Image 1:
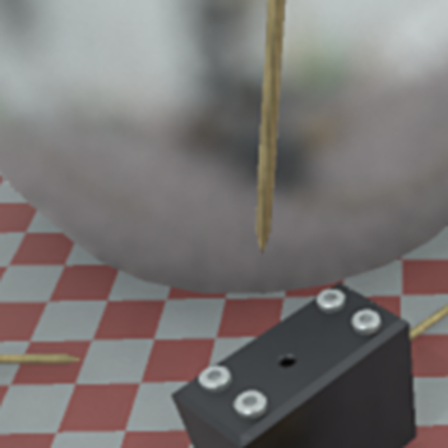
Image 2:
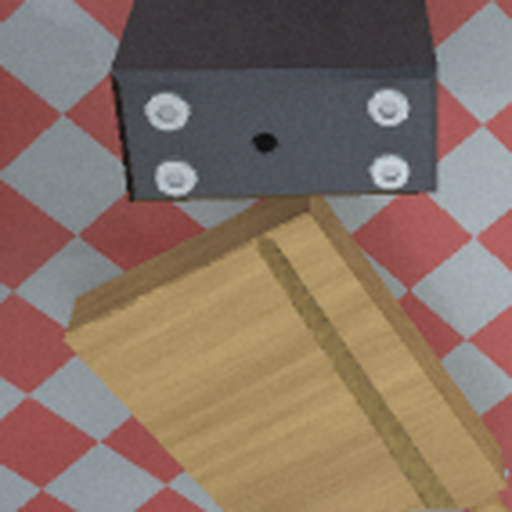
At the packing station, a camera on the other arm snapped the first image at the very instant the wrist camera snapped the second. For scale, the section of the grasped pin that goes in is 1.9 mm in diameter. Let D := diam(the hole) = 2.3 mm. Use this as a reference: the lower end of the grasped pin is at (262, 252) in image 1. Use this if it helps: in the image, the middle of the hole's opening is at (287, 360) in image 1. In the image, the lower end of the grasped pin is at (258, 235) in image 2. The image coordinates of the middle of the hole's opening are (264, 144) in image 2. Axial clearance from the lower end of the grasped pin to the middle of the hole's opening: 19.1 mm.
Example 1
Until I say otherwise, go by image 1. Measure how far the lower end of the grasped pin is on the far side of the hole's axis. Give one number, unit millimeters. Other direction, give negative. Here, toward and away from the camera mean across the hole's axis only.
-0.1
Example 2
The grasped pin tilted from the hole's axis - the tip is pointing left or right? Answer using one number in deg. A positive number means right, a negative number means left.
-16
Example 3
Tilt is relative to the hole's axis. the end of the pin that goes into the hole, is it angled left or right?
left
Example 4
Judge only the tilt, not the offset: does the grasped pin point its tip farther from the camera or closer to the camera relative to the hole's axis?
Closer
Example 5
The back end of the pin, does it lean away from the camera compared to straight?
Yes
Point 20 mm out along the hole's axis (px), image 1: (259, 245)
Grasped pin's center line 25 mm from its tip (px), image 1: (274, 33)
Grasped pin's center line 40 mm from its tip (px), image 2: (426, 484)
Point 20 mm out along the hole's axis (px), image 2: (257, 238)
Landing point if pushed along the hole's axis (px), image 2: (265, 145)
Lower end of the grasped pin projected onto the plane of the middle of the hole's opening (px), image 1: (288, 360)
